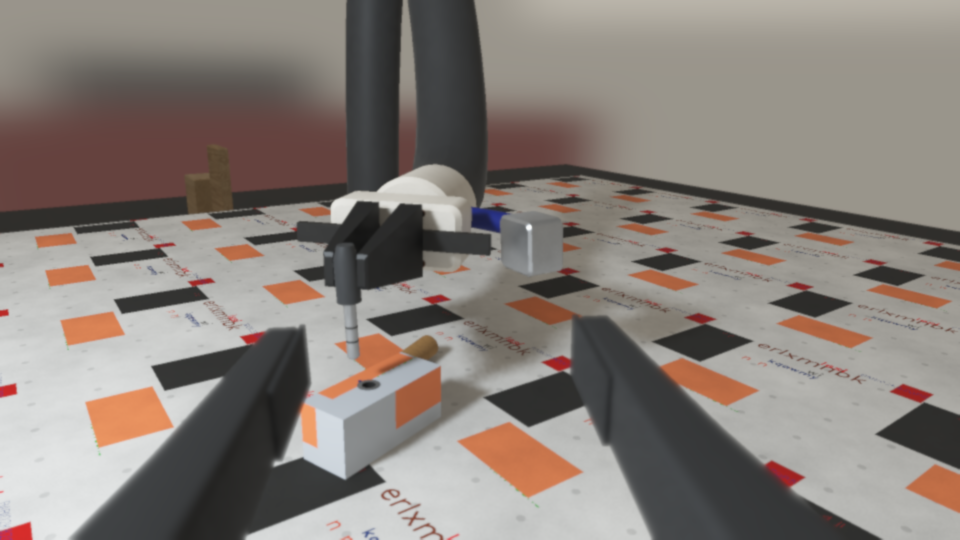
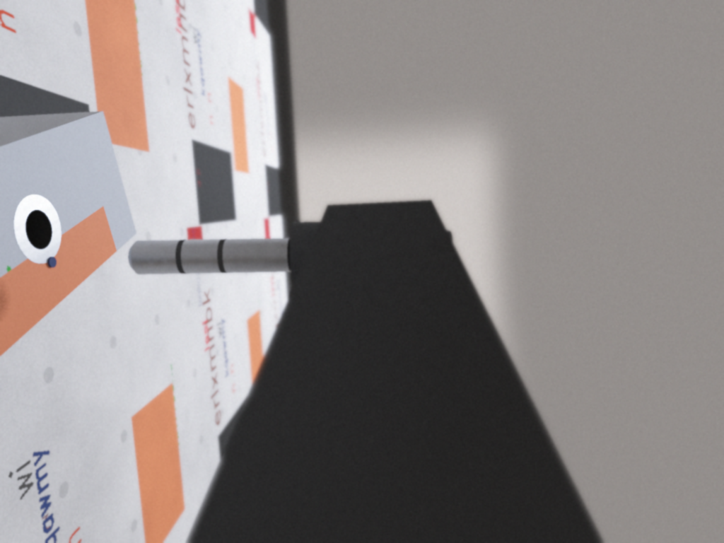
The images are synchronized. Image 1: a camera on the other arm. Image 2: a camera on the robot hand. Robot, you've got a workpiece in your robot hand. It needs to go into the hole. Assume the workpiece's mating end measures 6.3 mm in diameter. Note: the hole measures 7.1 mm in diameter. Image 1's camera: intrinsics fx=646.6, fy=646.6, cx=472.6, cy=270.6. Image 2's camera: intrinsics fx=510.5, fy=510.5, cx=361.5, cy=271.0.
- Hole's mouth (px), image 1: (368, 384)
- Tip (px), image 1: (353, 357)
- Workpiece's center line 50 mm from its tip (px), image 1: (346, 262)
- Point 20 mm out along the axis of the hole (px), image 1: (367, 348)
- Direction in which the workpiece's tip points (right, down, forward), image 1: [0.02, 0.96, 0.28]
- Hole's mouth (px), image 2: (39, 229)
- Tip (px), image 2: (133, 257)
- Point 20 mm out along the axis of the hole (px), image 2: (150, 224)
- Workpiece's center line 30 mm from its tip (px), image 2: (295, 254)
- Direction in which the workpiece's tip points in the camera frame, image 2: [-1.00, 0.02, 0.02]
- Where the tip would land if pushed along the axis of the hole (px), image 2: (60, 260)
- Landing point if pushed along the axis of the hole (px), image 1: (354, 382)
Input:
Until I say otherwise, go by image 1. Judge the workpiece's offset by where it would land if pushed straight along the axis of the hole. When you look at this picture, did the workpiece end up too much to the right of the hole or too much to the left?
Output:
left
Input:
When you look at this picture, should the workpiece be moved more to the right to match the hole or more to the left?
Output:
right
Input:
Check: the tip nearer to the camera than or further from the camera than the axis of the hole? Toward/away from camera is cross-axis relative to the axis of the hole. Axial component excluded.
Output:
Further
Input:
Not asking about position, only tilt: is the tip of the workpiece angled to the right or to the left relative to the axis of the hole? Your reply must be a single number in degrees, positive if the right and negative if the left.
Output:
+2
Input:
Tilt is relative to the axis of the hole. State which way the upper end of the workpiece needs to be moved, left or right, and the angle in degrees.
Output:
Right, 2 degrees
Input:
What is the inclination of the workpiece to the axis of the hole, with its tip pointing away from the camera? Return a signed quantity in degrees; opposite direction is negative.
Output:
-1
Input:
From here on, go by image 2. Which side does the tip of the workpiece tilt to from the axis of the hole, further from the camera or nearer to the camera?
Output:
Nearer
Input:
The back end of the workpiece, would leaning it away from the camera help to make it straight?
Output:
No
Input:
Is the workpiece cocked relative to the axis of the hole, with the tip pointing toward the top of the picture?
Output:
Yes
